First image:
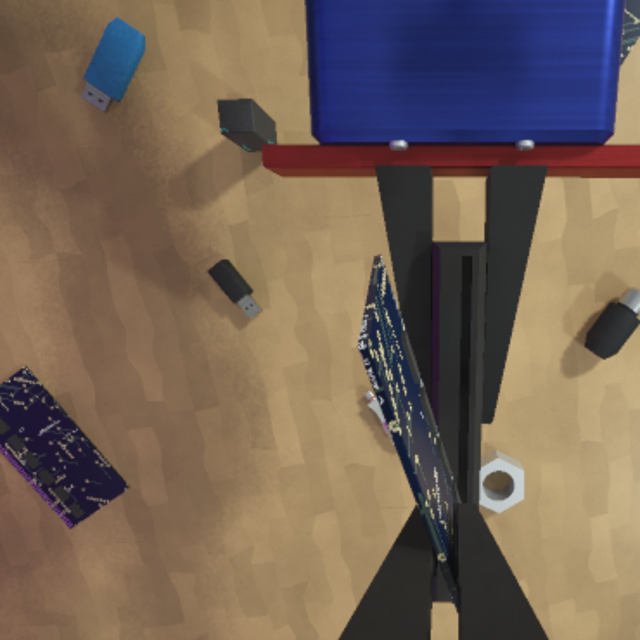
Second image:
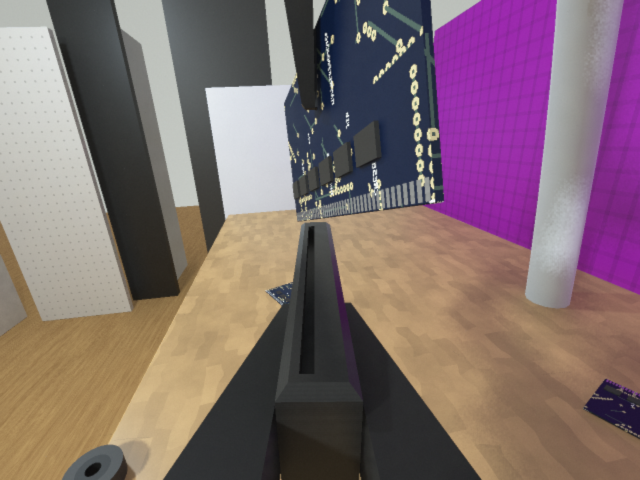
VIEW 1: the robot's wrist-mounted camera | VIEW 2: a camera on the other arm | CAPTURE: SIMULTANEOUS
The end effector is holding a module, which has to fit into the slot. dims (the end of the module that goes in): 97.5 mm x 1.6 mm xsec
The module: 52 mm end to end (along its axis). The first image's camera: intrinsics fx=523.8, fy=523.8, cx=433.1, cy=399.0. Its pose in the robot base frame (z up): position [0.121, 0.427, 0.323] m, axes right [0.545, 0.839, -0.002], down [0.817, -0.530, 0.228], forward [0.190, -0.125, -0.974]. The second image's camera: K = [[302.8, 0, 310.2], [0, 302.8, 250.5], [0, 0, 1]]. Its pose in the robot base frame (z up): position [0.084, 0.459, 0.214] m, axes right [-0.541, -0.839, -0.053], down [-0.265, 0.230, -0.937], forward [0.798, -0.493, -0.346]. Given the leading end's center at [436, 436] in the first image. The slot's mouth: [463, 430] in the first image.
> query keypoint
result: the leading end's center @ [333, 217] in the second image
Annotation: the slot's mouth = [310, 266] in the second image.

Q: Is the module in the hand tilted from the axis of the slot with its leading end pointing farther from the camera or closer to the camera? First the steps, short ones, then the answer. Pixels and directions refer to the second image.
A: If it were straight, the module would be seen about 76° from end-on
It's seen about 90° from end-on
Its rear end leans 90 - 76 = 14° farther from the camera, so its leading end points closer to the camera
=> closer
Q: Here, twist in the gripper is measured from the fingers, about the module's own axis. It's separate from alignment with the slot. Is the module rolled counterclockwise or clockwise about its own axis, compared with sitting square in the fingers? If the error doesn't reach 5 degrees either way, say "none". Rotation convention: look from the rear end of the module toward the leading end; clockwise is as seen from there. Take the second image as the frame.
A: counterclockwise
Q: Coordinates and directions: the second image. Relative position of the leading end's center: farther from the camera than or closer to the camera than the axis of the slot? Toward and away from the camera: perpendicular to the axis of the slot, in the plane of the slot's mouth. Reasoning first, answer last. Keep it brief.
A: The second image: leading end at [333, 217], slot at [310, 266]
The first image: leading end at [436, 436], slot at [463, 430]
Let g be the gap along the axis, d the offset away from the second image's camera, and s the offset to the right in the second image
s ≈ 7.5 mm
In the second image it looks 14.7 mm out along the axis: 0.92 g + 0.39 d - 0.02 s = 14.7
In the first image it looks 1.2 mm out along the axis: 0.29 g + 0.95 d - 0.12 s = 1.2
Solving: g = 17.5 mm, d = -3.1 mm
=> closer
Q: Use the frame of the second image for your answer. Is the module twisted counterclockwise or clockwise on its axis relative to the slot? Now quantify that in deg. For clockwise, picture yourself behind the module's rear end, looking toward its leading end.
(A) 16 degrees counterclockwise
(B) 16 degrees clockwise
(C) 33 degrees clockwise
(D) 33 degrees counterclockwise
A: A
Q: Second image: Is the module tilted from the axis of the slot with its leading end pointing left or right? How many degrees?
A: right, 5 degrees
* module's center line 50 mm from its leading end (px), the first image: [455, 586]
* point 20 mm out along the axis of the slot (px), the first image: [465, 452]
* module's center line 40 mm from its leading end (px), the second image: [319, 79]
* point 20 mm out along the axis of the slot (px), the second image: [308, 206]
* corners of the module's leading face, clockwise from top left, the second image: [298, 221], [424, 204], [433, 203], [301, 221]
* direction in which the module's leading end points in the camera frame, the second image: [0.11, 0.99, 0.09]
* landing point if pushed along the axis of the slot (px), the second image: [333, 269]
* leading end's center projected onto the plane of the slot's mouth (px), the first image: [438, 419]
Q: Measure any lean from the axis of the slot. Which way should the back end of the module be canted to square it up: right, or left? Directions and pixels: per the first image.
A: It should be canted left.
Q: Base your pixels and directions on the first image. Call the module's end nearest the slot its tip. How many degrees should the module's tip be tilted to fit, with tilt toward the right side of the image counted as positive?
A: 5°
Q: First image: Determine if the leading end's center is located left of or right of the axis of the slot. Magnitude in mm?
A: left, 7.4 mm
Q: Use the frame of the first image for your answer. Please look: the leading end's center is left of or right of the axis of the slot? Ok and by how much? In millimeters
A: left, 7.4 mm
